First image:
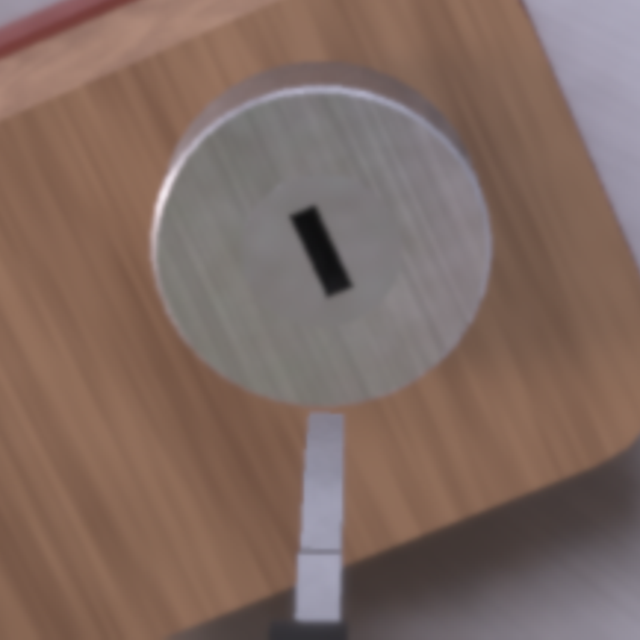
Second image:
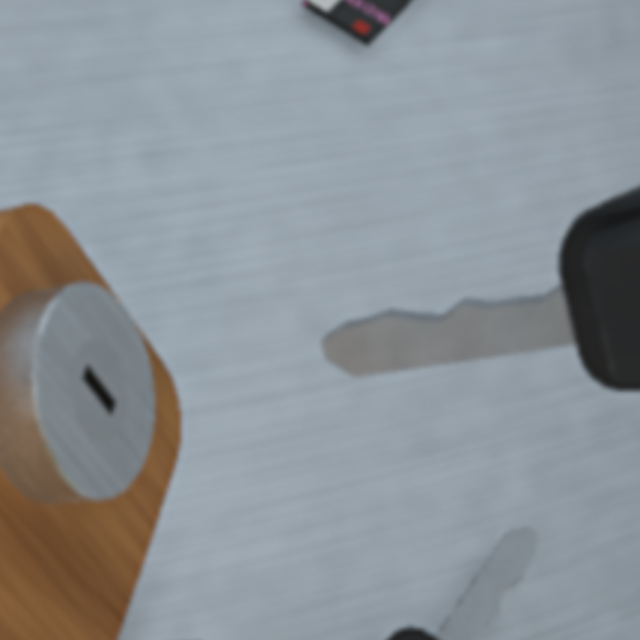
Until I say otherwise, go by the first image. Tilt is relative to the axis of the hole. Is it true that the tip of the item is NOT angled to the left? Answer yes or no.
yes

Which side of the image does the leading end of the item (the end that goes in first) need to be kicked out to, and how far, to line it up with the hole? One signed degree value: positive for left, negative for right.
2°

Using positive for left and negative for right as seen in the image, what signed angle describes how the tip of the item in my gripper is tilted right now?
-2°

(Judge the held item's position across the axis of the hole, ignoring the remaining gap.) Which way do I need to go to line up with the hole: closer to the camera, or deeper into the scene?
Deeper into the scene.

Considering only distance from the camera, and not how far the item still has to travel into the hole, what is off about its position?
It is too close to the camera

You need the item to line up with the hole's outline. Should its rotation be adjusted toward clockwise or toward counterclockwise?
It should be adjusted toward counterclockwise.

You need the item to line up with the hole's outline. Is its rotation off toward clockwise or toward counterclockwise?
It's off toward clockwise.

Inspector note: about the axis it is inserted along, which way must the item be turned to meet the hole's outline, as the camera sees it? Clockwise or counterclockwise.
counterclockwise
